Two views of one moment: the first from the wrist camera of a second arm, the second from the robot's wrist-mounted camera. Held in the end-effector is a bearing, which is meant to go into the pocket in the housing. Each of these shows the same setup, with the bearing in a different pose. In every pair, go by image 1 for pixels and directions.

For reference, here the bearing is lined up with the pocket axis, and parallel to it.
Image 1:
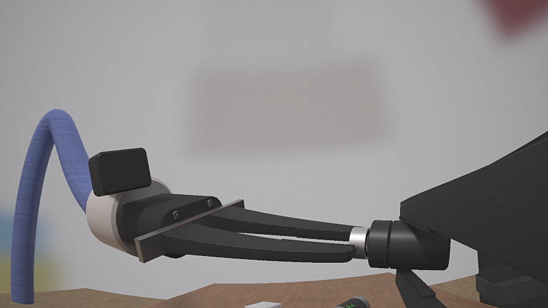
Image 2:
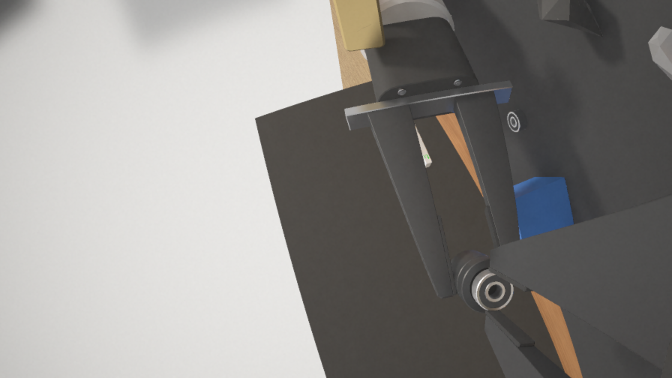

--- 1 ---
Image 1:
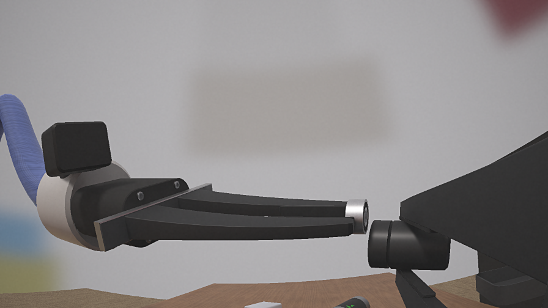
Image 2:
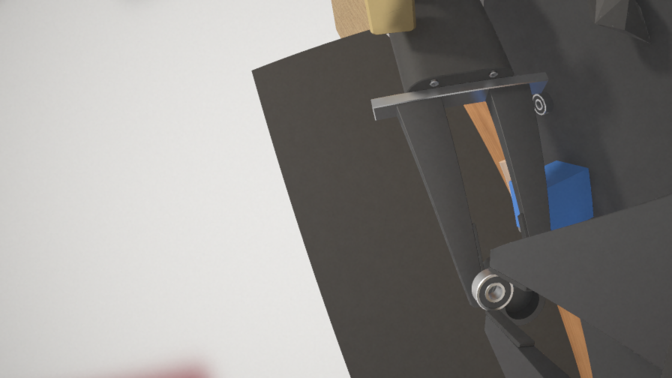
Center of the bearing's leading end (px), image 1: [365, 216]
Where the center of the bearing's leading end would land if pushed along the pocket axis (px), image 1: [368, 216]
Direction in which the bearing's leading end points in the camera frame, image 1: [0.88, -0.06, -0.47]

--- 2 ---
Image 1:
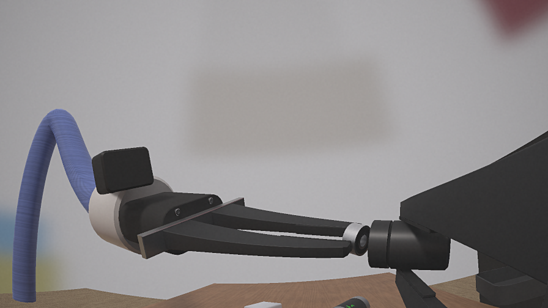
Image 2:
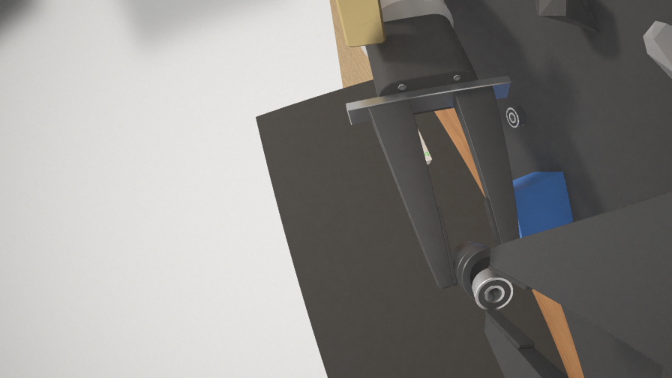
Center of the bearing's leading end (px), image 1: [363, 240]
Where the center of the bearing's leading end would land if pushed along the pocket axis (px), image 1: [374, 241]
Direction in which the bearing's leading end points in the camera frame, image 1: [0.63, 0.03, -0.77]

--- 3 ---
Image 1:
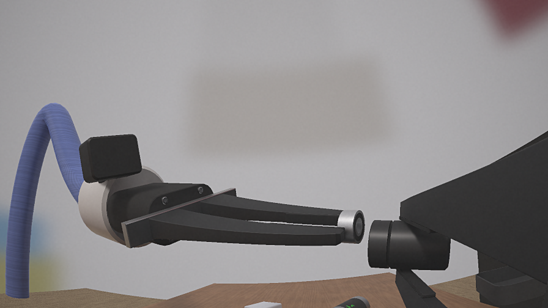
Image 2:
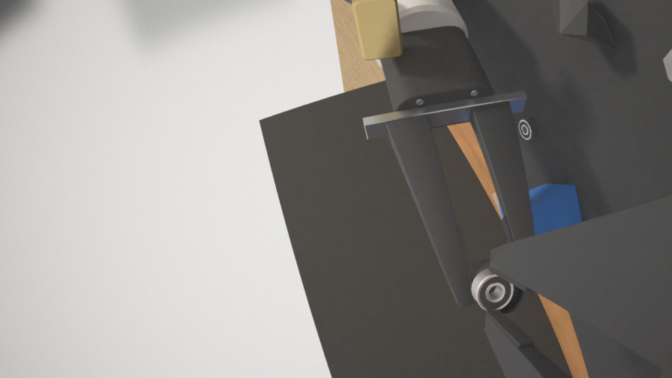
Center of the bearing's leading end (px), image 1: [359, 226]
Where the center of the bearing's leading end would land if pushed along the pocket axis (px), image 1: [370, 227]
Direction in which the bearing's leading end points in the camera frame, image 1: [0.79, -0.09, -0.61]
